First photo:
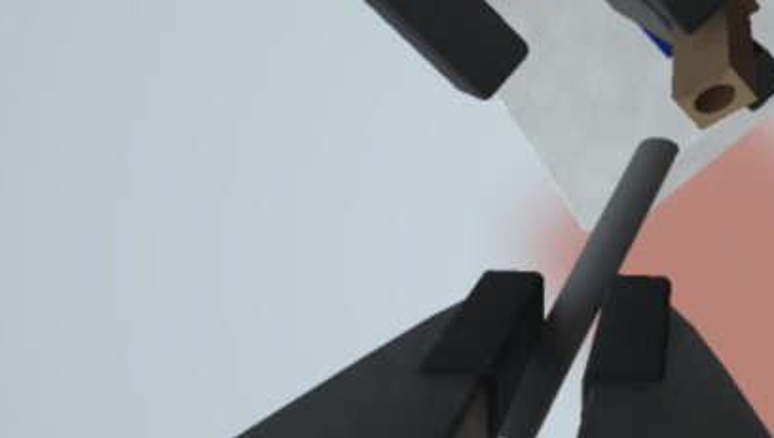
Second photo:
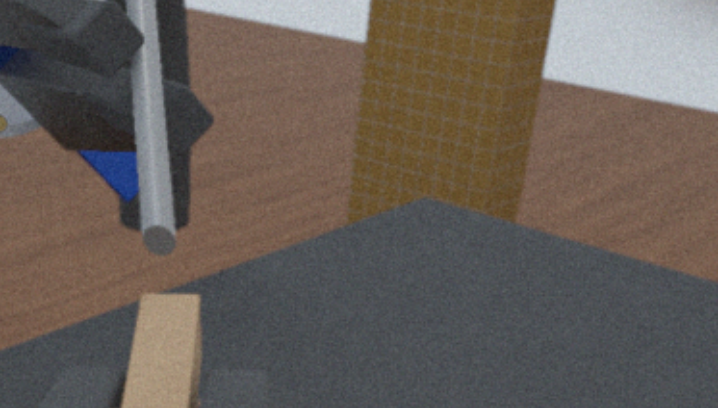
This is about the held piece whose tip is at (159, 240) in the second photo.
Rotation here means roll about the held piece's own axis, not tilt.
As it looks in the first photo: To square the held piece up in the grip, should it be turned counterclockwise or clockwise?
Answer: Clockwise
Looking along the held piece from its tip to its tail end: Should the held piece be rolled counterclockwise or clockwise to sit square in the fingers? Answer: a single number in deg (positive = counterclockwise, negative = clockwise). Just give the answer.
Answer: 27
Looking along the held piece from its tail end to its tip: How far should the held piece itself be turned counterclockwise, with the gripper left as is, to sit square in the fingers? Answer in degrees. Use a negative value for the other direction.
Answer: -27
